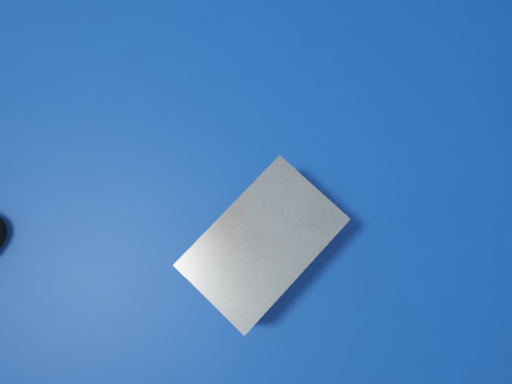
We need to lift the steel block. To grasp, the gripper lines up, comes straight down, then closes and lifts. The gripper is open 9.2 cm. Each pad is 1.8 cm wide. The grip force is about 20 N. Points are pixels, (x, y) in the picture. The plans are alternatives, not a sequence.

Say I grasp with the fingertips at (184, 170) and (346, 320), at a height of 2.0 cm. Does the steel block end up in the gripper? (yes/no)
yes

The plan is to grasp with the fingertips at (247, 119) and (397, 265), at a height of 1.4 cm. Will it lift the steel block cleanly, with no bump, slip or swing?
Yes.

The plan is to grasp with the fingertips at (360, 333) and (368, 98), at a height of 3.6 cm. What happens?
The fingers miss it, and close on air.

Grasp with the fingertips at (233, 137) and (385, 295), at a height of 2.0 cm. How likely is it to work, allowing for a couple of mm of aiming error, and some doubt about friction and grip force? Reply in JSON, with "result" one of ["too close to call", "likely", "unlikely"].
{"result": "likely"}

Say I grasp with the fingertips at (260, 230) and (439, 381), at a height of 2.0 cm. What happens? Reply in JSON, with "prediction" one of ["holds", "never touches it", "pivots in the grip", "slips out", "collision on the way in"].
{"prediction": "collision on the way in"}

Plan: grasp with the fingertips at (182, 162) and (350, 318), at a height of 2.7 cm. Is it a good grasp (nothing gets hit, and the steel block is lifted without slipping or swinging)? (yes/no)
yes

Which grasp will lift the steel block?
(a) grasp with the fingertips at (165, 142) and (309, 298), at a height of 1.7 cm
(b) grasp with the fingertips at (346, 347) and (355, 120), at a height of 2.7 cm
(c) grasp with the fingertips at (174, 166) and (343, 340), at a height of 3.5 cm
(a)

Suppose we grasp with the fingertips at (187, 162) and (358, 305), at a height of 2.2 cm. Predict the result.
It's held firmly, and lifts cleanly.
